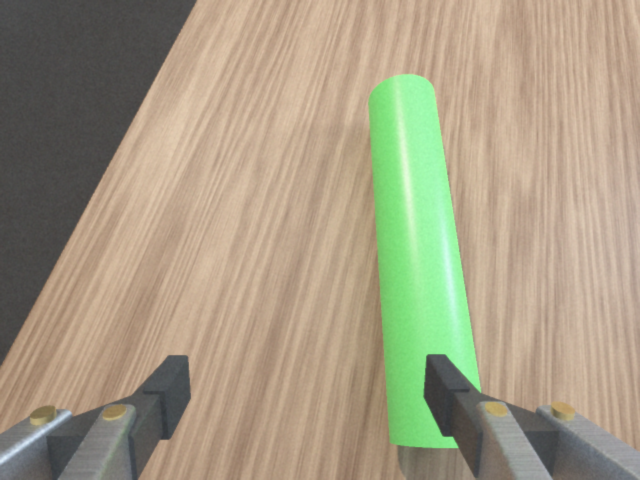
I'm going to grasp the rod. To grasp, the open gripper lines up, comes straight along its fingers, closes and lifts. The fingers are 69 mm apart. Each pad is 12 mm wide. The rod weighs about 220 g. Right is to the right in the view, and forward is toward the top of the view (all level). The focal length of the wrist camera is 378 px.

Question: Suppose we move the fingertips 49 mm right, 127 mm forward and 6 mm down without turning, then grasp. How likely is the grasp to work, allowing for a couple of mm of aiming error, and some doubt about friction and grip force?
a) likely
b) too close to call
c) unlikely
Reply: c
